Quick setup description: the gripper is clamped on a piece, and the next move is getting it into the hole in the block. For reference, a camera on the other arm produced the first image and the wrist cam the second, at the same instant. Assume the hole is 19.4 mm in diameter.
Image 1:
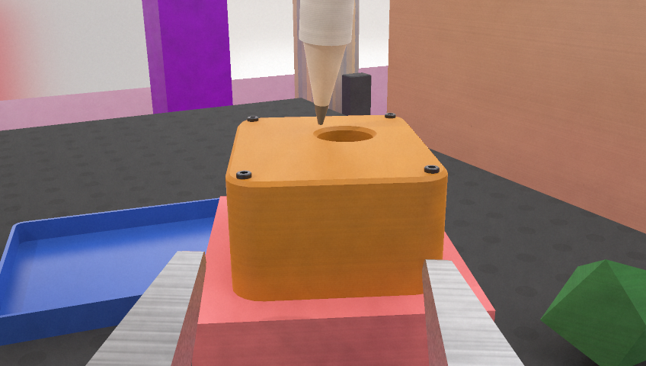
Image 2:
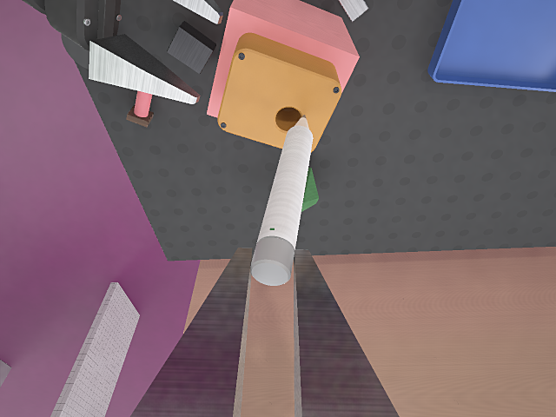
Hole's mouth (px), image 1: (344, 133)
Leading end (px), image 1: (320, 124)
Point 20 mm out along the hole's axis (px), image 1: (345, 75)
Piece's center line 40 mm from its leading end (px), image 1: (326, 9)
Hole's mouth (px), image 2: (288, 120)
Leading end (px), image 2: (304, 115)
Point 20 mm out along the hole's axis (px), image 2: (288, 134)
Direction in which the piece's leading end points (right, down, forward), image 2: [0.16, -0.67, 0.72]
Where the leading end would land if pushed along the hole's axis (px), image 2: (304, 114)
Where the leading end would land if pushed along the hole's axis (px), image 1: (320, 127)

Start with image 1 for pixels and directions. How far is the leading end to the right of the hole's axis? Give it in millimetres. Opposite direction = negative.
-8.6

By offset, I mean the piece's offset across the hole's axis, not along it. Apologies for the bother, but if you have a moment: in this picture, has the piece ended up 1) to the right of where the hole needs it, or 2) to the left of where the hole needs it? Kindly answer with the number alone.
2

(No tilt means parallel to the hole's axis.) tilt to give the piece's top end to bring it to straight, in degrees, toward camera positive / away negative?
-7°

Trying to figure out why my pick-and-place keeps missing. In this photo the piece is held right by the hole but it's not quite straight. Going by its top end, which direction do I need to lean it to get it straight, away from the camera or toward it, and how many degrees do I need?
Away from the camera, 7°

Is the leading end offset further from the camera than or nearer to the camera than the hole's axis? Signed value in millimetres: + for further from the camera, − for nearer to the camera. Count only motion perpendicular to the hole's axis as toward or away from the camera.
8.4

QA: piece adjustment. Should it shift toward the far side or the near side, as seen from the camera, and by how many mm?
Near side, 8.4 mm
